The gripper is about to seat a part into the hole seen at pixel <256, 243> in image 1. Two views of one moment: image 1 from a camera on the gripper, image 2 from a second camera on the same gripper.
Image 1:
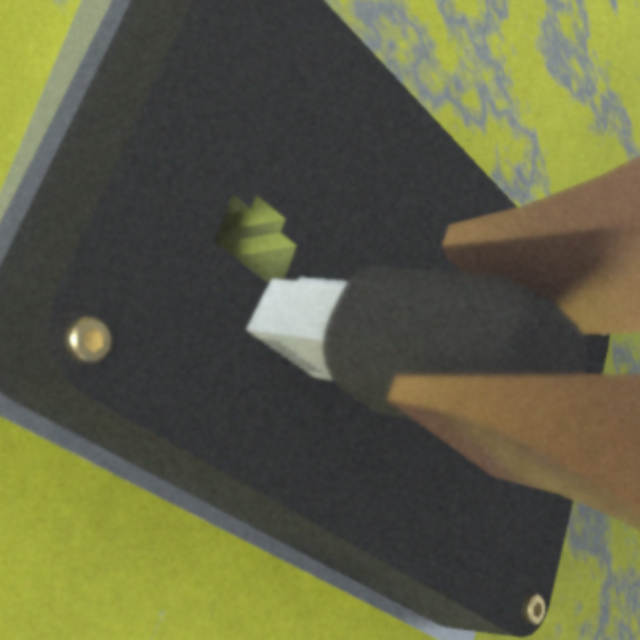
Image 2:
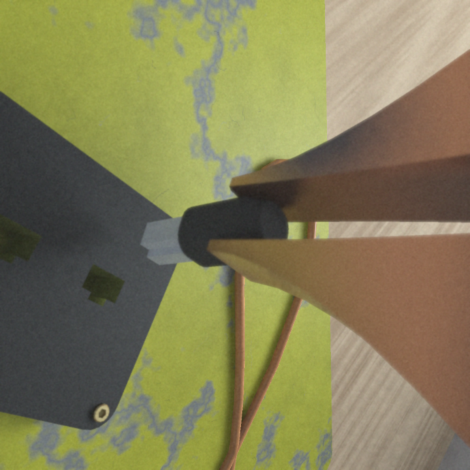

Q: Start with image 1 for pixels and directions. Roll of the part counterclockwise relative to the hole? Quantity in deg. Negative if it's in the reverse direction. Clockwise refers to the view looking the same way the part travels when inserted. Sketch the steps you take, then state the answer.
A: Across its tip, its midline runs from [276, 362] to [308, 296]
Matched to the hole, that would run from [276, 362] to [308, 296]
So it's rolled about 0°
So: 0

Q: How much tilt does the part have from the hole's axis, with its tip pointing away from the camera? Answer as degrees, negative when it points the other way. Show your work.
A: Tip at [292, 329]
30 mm back along its center line: [481, 354]
If it were straight, that would be at [499, 308]
The difference has a component of 20.0 px closer to the camera
At about 6.0 px/mm, that's 20.0 / 6.0 = 3.3 mm
Its rear end leans asin(3.3 / 30) = 6° that way, so its tip points farther from the camera
So: +6

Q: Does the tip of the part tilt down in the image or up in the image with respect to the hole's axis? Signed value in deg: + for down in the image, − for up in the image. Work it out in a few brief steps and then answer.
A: Tip at [292, 329]
30 mm back along its center line: [481, 354]
If it were straight, that would be at [499, 308]
The difference has a component of 40.9 px down in the image
At about 10.04 px/mm, that's 40.9 / 10.04 = 4.1 mm
Its rear end leans asin(4.1 / 30) = 8° that way, so its tip points up in the image
So: -8

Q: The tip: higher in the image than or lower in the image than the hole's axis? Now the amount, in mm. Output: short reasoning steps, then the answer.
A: Tip at [292, 329], hole at [256, 243]
Gap along the axis ≈ 14.3 mm
Pushed straight in, it lands at [213, 336]
Its miss has a component of 86.2 px down in the image
Scale that way ≈ 7.83 px/mm
Offset = 86.2 / 7.83 = 11.0 mm
So: Lower, 11.0 mm

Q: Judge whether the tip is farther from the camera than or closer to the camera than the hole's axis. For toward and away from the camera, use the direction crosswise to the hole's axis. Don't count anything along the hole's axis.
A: Closer

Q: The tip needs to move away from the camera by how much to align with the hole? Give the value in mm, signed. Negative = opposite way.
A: +9.5
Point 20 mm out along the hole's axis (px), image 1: [368, 224]
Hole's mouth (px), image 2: [104, 284]
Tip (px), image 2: [158, 243]
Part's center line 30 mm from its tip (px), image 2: [245, 230]
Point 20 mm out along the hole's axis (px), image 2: [147, 292]
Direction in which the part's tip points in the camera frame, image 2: [-0.80, 0.11, 0.59]
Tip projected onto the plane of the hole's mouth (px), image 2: [127, 240]

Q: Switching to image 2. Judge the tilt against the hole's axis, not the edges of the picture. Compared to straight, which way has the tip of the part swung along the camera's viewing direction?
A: Toward the camera

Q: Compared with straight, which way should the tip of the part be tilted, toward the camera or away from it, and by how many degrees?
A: Away from the camera, 4°

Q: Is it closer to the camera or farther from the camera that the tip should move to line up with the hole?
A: Closer

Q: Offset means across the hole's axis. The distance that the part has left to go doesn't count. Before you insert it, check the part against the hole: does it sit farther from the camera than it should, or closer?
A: Farther
